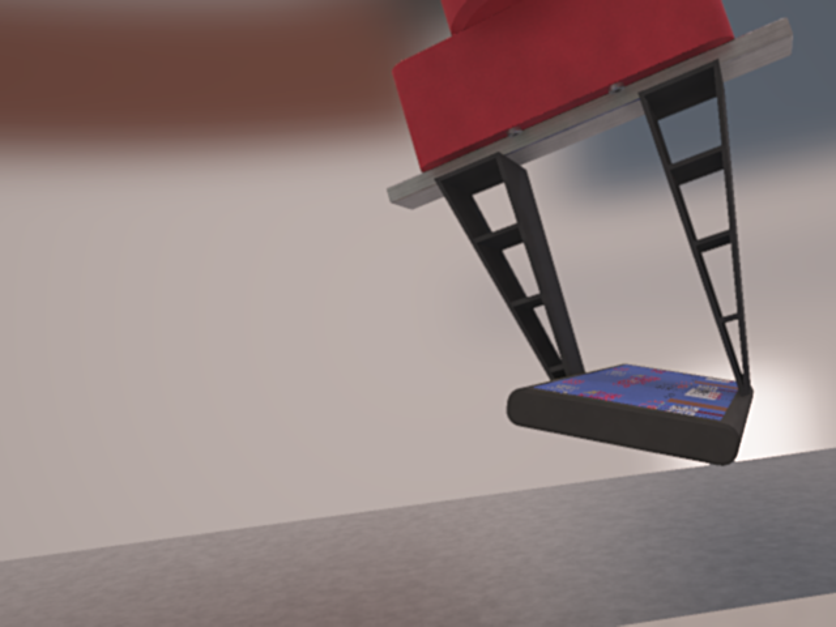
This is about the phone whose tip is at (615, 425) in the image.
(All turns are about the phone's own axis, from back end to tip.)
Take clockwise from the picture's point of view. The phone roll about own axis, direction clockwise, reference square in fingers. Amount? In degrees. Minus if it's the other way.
25
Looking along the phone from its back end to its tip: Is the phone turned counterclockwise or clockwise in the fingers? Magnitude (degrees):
Counterclockwise, 25°
